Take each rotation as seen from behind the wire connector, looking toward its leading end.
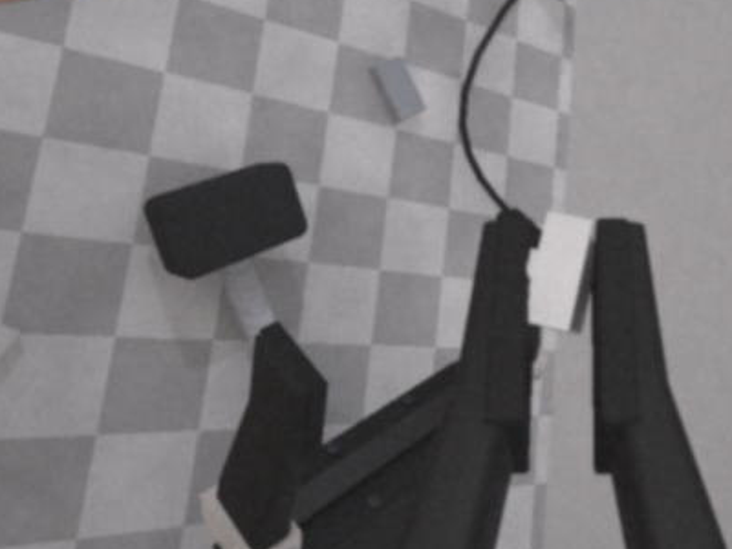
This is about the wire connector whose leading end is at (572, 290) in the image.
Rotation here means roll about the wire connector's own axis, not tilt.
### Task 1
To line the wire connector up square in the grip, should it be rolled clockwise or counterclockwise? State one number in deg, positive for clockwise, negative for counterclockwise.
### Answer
-12
